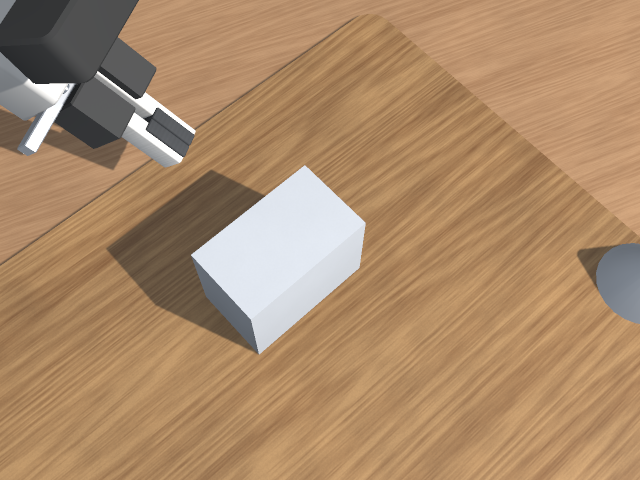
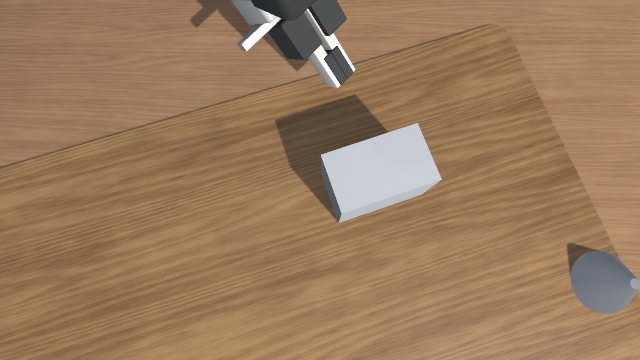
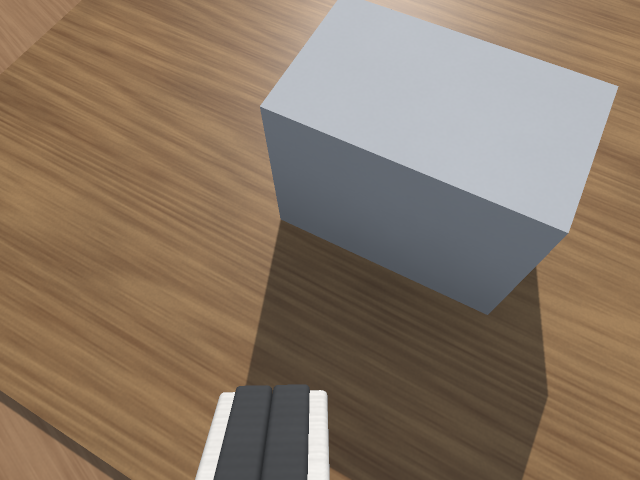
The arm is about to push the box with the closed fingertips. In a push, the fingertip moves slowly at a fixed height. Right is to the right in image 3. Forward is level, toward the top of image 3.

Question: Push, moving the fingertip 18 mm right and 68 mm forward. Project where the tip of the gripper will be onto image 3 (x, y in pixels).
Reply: (355, 138)

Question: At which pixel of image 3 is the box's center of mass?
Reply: (419, 164)

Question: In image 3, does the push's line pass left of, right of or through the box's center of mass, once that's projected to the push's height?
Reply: Left of it

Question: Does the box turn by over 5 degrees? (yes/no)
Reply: yes
